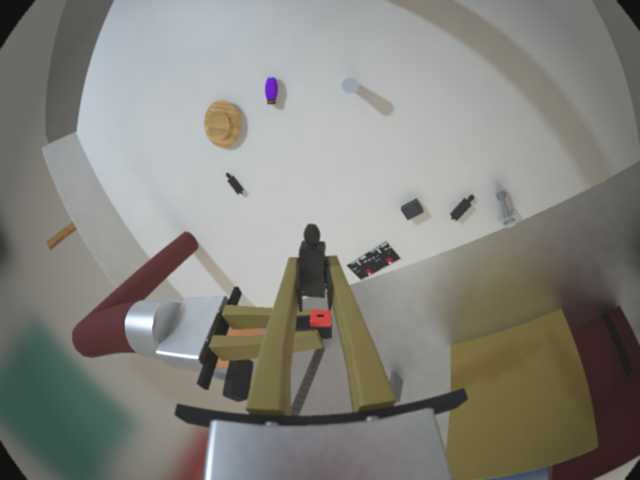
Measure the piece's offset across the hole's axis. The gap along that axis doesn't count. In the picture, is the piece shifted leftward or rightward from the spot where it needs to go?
It's shifted leftward.
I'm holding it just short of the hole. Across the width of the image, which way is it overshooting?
To the left.
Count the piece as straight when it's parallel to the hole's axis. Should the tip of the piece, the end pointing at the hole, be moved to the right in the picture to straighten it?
Yes
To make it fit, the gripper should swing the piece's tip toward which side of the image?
Right
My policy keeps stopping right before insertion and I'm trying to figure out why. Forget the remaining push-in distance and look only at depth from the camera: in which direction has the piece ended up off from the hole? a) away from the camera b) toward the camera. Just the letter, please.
b
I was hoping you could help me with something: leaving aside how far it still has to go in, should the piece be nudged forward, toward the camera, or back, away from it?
back
